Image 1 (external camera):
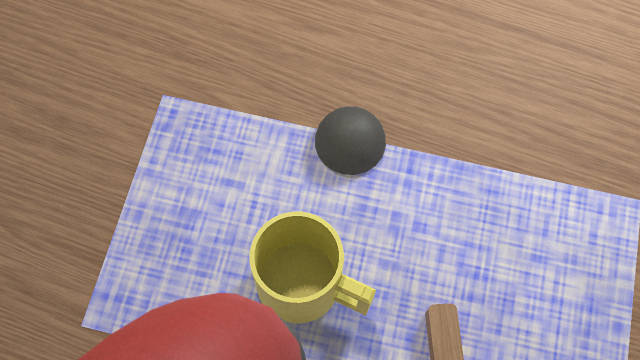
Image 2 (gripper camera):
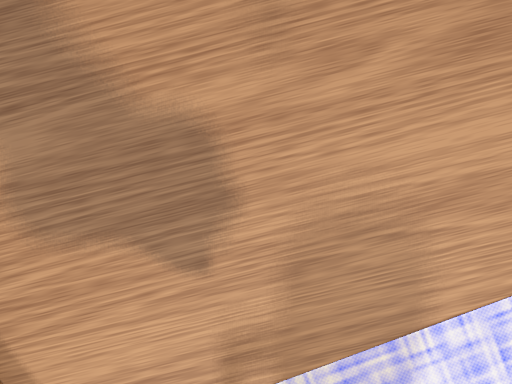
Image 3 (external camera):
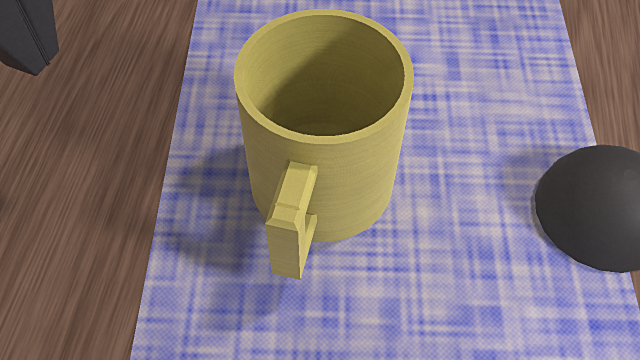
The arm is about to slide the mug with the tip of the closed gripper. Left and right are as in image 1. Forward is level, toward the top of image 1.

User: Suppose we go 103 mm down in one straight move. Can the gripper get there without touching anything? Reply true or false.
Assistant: false
